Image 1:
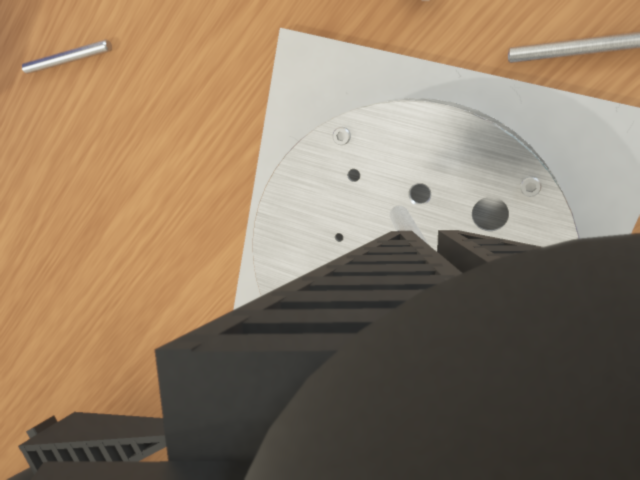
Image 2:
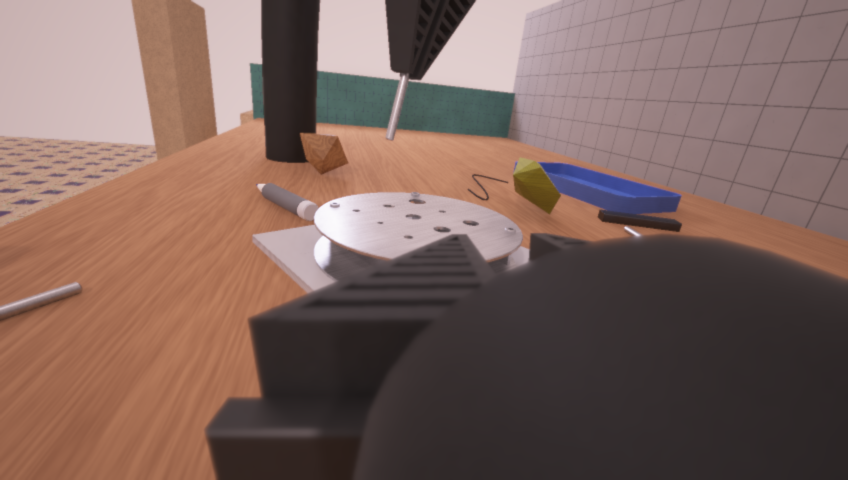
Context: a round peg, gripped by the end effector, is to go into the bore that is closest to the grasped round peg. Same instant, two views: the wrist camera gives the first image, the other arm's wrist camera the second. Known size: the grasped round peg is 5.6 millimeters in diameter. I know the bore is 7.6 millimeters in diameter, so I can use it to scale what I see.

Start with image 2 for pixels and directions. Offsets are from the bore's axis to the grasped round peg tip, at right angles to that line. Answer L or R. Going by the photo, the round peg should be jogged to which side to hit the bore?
R

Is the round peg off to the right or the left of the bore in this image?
The left

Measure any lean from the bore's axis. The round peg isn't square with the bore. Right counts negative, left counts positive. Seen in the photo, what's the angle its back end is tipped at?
-11°

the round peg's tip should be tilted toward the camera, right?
no

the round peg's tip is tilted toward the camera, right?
yes

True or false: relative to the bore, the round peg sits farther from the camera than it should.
True

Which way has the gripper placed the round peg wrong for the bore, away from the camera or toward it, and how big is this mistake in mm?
Away from the camera, 1.9 mm.
